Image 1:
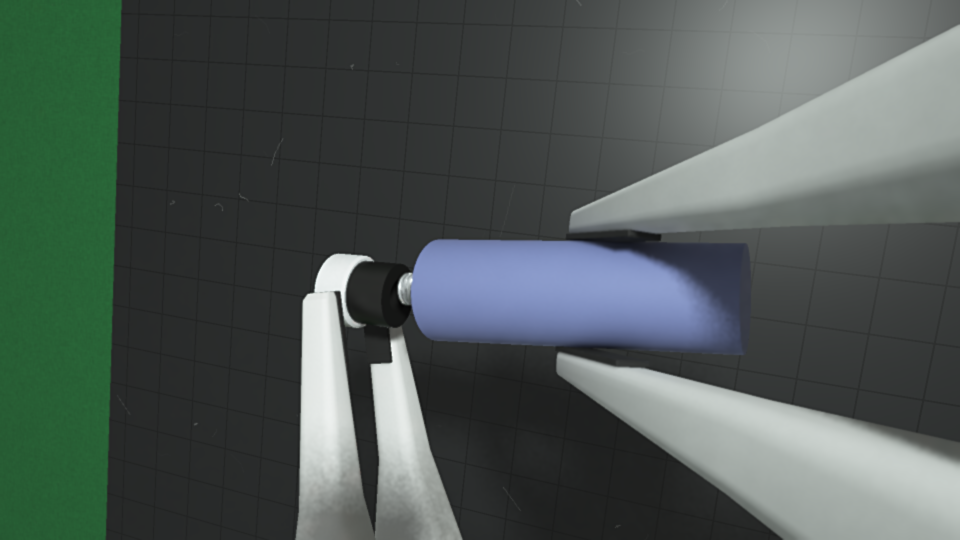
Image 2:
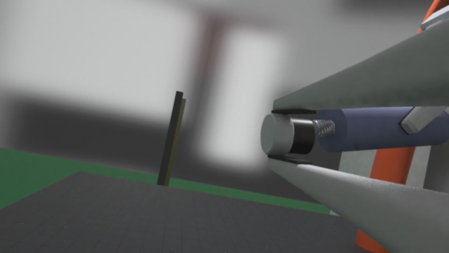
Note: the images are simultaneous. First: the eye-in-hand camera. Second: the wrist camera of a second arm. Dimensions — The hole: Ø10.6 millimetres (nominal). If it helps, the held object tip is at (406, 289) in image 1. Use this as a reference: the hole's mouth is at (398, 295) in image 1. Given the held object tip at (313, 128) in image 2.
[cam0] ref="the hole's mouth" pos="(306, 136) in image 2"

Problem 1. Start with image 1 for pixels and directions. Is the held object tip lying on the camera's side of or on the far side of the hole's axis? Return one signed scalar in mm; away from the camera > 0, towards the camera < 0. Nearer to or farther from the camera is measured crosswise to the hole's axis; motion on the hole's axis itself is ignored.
-6
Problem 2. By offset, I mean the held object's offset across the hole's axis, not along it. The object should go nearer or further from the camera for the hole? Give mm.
Further, 6 mm.
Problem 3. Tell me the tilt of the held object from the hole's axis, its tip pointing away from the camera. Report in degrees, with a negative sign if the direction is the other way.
6
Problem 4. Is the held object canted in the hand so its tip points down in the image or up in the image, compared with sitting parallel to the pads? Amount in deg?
4° down
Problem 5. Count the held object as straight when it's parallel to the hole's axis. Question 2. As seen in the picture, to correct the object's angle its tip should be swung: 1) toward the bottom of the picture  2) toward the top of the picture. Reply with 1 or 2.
2
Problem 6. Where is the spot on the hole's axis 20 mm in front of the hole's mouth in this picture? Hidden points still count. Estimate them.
(455, 302)
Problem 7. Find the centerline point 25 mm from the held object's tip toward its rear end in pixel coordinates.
(479, 291)
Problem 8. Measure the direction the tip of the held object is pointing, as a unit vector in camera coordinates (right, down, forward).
[-0.88, -0.01, 0.48]
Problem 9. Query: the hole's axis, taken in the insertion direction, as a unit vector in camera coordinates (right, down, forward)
[-0.92, -0.08, 0.38]
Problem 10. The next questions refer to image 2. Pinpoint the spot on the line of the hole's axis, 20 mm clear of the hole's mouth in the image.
(336, 139)
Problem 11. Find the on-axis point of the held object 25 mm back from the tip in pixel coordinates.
(348, 127)
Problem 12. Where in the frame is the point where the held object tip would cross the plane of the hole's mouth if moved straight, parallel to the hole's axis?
(304, 127)
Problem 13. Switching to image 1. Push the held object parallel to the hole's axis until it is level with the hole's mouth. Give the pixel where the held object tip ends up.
(389, 287)
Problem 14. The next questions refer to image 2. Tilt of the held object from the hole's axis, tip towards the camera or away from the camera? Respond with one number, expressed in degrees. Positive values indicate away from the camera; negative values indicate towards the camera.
-5
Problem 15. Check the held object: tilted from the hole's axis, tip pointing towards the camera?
yes
